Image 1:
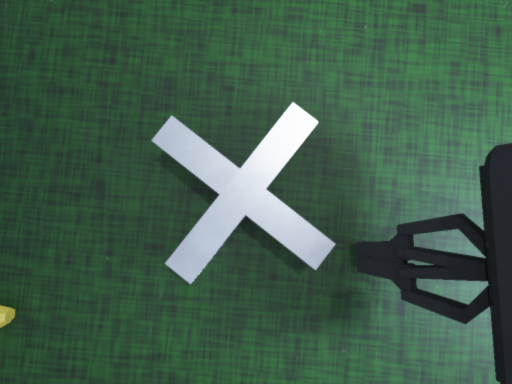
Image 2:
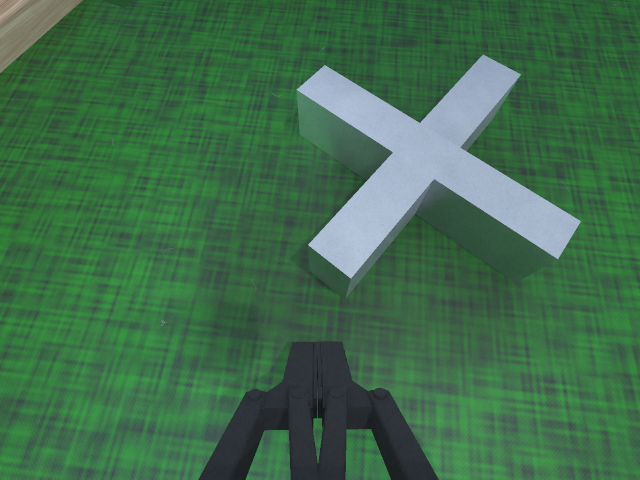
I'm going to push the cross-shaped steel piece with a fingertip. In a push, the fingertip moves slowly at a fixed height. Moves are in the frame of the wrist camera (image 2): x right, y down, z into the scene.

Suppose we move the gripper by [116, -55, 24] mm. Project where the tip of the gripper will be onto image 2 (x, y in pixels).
[542, 229]

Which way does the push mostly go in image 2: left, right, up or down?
right

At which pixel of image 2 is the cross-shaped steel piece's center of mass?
[417, 170]

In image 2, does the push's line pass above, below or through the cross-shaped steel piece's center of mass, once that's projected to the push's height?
Below it

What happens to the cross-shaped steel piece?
It slides, and turns counterclockwise by about 25° (seen from above).

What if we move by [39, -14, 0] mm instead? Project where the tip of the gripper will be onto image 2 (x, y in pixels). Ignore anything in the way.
[405, 320]

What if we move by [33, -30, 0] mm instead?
[390, 282]

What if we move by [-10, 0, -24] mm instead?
[289, 370]

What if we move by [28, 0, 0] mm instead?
[379, 350]
